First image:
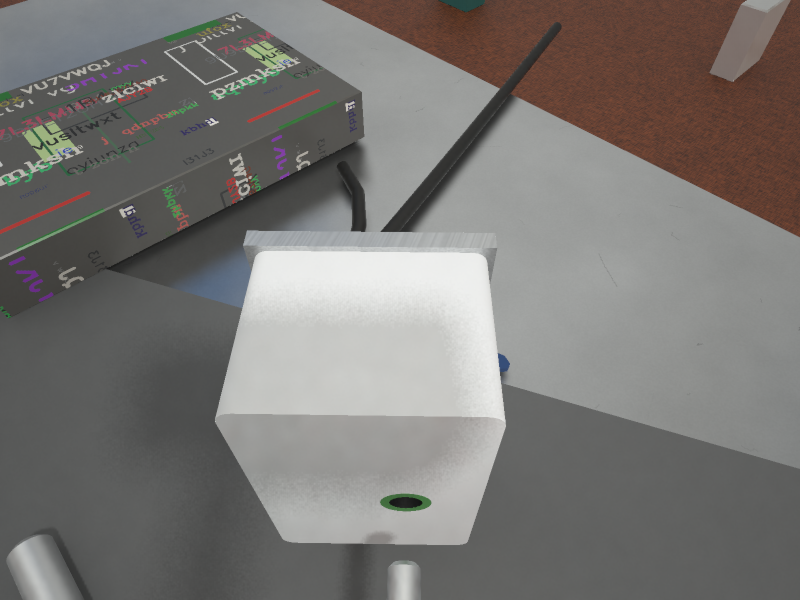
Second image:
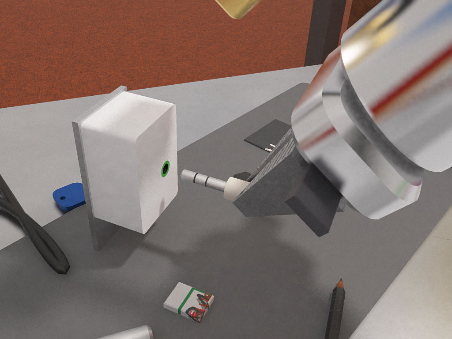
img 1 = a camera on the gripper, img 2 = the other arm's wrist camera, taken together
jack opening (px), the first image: (405, 502)
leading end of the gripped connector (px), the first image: (404, 563)
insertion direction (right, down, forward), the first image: [0.02, -0.78, 0.63]
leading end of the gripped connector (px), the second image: (182, 173)
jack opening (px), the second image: (165, 168)
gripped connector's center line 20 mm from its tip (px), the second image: (212, 183)
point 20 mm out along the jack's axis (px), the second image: (195, 177)
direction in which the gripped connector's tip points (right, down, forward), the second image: [-0.92, -0.27, 0.29]
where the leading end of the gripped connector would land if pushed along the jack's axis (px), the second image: (165, 168)
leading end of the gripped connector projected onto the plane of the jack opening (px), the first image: (405, 502)
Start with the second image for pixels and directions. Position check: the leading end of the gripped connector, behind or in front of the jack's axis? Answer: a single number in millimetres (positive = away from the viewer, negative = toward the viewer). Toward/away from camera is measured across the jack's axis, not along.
-0.2
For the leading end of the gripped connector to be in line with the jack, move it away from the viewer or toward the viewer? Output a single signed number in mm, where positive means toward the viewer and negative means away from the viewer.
-0.2
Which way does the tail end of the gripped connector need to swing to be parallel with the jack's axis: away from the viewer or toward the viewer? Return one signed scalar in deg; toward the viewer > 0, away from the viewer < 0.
-0.2
